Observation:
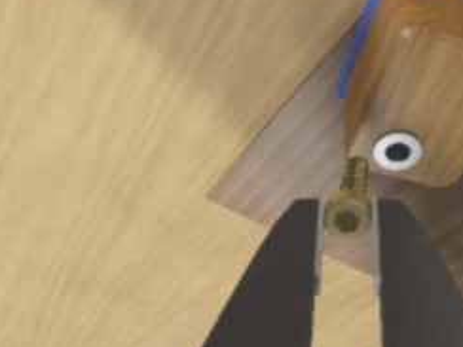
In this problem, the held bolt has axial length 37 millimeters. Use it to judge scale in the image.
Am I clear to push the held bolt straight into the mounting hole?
Not yet. Swing the held bolt's rear end 3° right and 21° away from the camera, pivoting on its leading end. Shift the held bolt 13.8 mm right and 3.0 mm away from the camera. Then slide it straight in.

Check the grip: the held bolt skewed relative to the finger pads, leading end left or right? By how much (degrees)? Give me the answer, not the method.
5° right
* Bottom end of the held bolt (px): (357, 165)
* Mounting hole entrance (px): (397, 152)
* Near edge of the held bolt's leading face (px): (356, 154)
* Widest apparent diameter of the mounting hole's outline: 27 px
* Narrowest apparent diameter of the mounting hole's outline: 20 px
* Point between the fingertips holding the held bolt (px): (348, 206)
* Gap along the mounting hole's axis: 8.8 mm
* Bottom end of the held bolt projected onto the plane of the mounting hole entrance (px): (357, 148)
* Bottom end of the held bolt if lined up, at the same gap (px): (399, 170)
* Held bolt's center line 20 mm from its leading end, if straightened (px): (357, 212)
